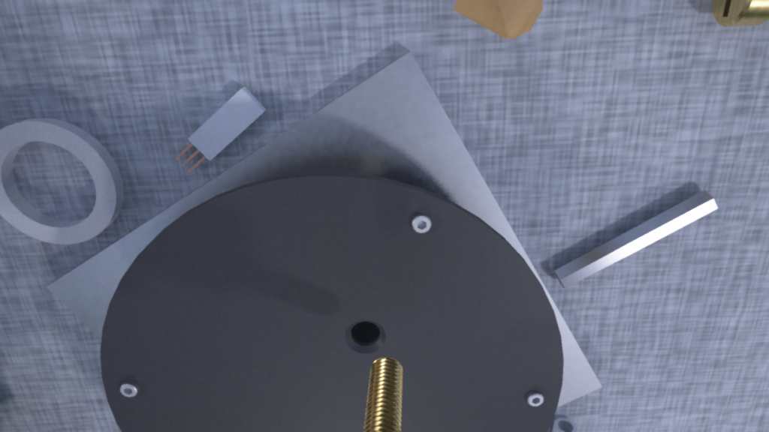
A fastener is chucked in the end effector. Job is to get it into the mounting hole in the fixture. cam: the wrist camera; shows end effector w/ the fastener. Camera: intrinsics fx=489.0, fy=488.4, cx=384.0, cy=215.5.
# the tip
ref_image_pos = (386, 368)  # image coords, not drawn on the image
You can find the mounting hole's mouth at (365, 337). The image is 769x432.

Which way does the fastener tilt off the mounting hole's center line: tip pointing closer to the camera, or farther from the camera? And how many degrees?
Closer, 1.2 deg

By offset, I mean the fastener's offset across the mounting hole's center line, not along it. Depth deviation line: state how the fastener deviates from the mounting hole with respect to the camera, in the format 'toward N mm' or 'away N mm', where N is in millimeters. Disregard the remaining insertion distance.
toward 3.2 mm

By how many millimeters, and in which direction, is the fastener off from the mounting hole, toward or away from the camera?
3.2 mm toward the camera

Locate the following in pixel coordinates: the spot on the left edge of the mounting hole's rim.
(350, 337)

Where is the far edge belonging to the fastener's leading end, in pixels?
(386, 380)

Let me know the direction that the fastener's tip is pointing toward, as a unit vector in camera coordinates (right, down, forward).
[0.05, -0.40, 0.91]

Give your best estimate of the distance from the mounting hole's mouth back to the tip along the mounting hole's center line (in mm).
16.9 mm

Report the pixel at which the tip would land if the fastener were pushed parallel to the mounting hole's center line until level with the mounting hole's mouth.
(385, 327)

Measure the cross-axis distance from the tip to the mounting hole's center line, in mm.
6.5 mm
